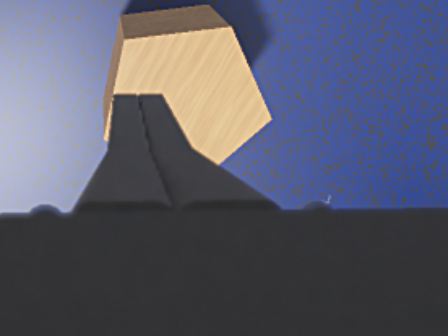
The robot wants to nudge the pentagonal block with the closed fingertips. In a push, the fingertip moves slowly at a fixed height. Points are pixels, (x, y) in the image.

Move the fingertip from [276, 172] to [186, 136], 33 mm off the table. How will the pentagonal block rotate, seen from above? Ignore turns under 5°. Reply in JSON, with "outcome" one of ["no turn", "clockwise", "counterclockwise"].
{"outcome": "clockwise"}
